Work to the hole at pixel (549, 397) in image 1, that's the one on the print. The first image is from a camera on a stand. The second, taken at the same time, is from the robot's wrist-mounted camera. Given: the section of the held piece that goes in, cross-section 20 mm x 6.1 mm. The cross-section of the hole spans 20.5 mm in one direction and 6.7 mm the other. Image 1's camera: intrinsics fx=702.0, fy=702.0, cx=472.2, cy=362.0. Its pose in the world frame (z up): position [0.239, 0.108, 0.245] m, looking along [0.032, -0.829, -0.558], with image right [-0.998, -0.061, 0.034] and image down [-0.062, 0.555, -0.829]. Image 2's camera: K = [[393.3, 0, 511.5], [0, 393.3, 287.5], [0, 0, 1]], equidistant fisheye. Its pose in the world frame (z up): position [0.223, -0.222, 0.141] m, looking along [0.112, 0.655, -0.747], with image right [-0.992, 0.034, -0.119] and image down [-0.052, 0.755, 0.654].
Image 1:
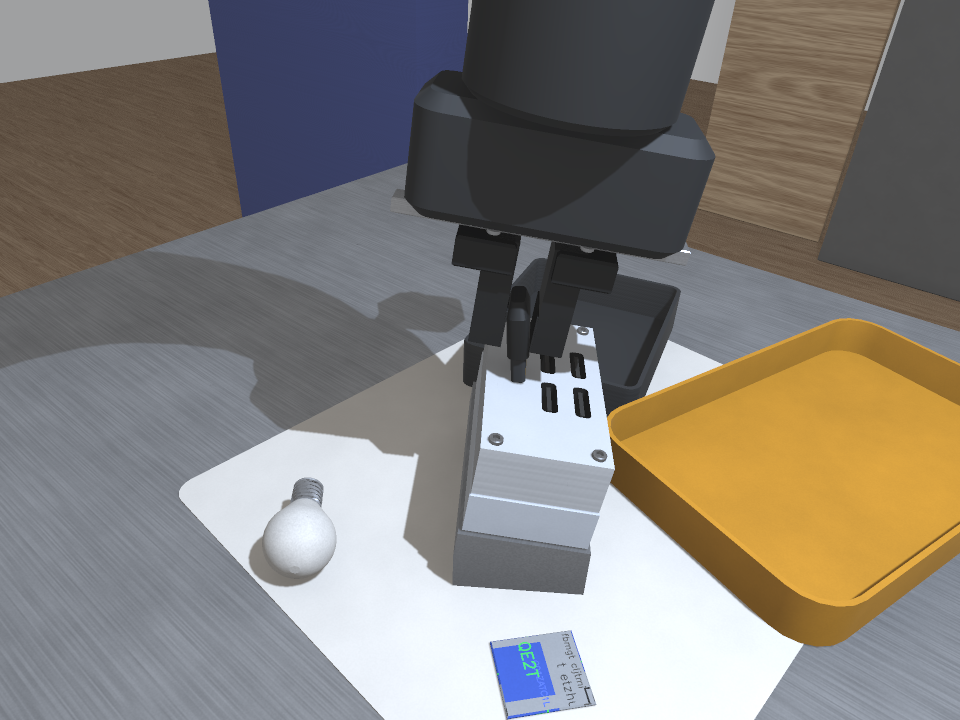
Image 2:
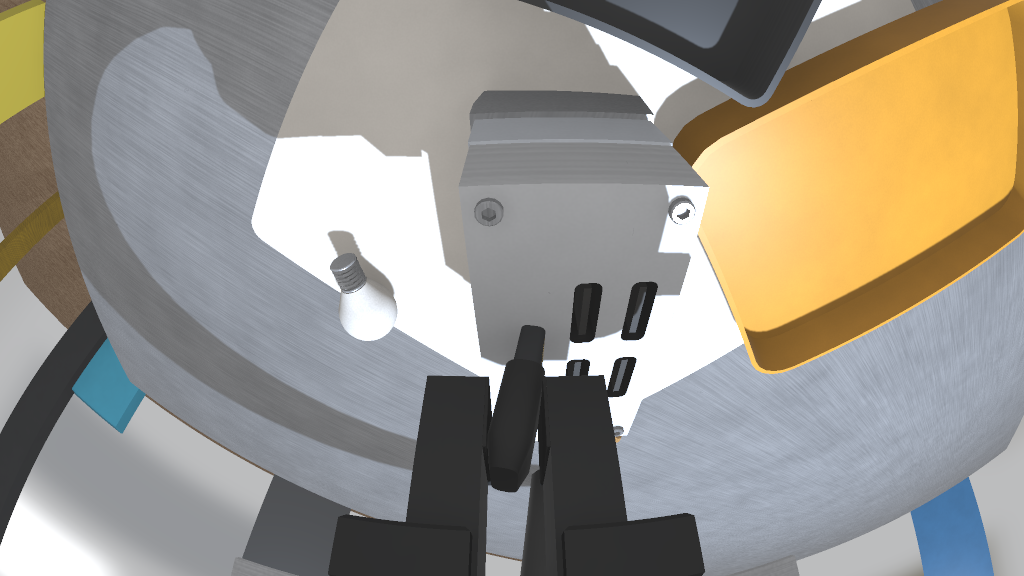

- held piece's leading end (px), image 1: [518, 369]
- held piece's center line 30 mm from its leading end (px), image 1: [518, 308]
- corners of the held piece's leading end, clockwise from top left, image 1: [512, 356], [526, 357], [525, 383], [510, 382]
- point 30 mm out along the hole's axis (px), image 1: [565, 336]
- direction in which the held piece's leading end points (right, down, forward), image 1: [0.04, 0.83, 0.55]
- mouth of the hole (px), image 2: [575, 380]
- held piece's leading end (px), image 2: [532, 350]
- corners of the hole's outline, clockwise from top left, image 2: [567, 359], [591, 358], [583, 399], [562, 400]
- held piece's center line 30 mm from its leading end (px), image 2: [510, 453]
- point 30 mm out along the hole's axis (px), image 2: [586, 474]
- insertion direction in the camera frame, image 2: [0.00, -0.66, 0.76]
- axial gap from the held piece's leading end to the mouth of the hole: 0.7 mm
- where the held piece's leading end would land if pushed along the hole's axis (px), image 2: [532, 348]
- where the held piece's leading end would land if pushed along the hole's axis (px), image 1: [518, 371]
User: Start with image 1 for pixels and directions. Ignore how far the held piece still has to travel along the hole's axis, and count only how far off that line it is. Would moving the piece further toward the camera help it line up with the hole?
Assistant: Yes
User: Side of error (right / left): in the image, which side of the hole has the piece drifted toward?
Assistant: Left
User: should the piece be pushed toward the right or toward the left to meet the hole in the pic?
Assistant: toward the right
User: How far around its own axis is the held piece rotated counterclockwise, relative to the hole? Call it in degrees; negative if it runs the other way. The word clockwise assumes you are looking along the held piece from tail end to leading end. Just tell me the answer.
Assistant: -2
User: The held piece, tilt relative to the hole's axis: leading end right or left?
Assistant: right
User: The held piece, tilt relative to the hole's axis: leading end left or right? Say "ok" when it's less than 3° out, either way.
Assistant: right
